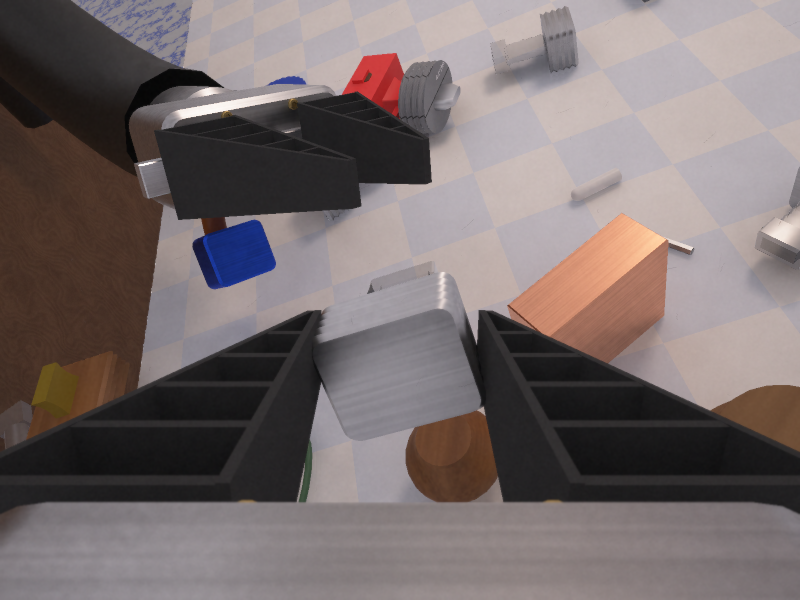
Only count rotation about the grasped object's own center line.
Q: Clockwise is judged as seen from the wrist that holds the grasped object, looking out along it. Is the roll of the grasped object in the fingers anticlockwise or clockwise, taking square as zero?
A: Anticlockwise
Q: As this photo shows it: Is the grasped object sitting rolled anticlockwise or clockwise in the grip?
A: Anticlockwise
